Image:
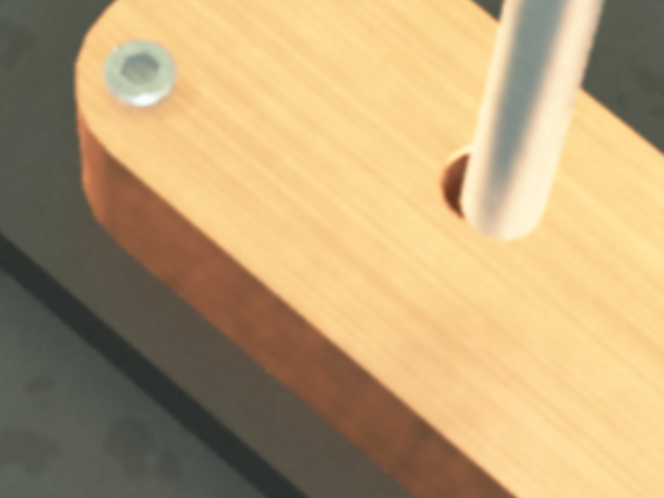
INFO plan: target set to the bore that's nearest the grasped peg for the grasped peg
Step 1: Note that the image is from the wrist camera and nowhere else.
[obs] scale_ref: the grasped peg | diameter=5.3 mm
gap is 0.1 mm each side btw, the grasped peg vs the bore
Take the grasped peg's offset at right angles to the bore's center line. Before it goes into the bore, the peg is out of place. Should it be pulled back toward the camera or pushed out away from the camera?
Pushed out

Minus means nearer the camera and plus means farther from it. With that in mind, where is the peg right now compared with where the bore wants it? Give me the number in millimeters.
-7.8 mm
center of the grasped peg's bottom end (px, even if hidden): (502, 205)
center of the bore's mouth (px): (481, 184)
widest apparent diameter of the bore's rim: 78 px
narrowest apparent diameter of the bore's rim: 71 px
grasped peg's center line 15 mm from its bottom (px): (527, 105)
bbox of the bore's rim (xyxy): [442, 148, 520, 220]
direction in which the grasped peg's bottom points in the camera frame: [-0.18, 0.50, 0.85]
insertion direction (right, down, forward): [-0.18, 0.49, 0.85]
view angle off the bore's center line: 24 deg
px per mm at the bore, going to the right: 14.2
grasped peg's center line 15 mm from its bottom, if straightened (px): (526, 107)
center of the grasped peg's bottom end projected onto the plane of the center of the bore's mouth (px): (481, 290)
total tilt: 1 deg
